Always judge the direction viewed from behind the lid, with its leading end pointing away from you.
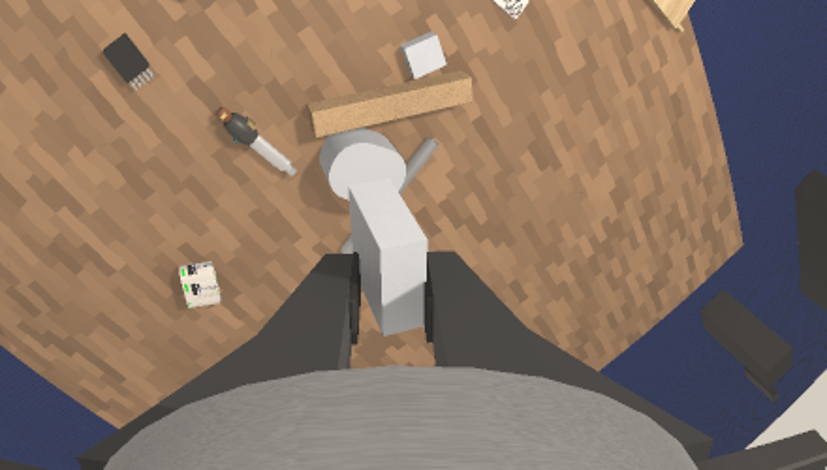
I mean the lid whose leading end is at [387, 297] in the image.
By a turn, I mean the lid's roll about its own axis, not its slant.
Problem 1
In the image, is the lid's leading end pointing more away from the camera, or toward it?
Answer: away
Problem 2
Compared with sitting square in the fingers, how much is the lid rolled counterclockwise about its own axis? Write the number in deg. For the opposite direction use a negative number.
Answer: 17
